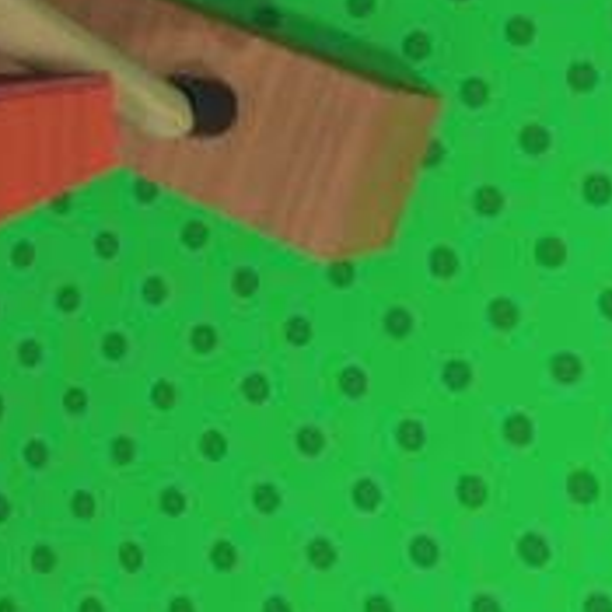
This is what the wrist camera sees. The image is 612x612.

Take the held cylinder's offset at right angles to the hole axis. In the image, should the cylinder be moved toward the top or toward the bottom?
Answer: Top

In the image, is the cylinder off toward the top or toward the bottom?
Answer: Bottom

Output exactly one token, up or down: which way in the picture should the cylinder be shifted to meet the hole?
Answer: up

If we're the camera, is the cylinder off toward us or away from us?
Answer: toward us

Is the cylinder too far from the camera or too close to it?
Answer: Too close to the camera, by 18.9 mm.

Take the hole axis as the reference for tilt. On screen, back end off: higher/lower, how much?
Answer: Higher, 15°

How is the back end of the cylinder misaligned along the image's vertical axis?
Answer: Tilted up

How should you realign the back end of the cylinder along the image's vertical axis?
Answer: Tilt it down
